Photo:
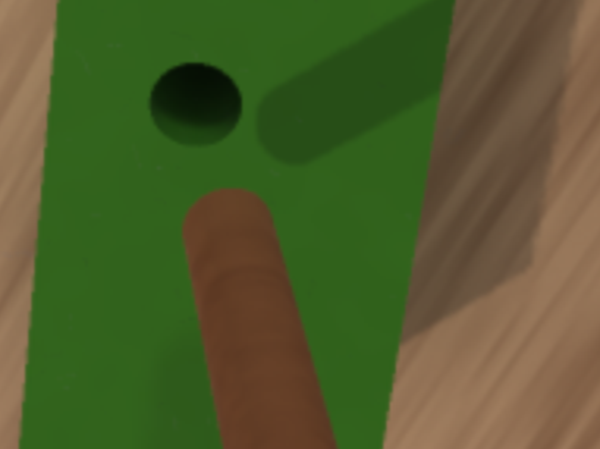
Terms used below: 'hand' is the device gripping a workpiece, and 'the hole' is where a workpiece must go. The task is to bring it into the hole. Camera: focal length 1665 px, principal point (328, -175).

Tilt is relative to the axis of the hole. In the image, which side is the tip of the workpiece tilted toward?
Left
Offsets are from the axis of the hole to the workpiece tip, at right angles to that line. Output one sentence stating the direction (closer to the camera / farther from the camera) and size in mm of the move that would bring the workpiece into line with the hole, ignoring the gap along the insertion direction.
Move it 7.2 mm closer to the camera.
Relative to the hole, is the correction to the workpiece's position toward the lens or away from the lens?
Toward the lens
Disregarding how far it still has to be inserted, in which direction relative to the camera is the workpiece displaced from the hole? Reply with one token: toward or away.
away
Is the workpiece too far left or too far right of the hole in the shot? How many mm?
Right, 4.8 mm
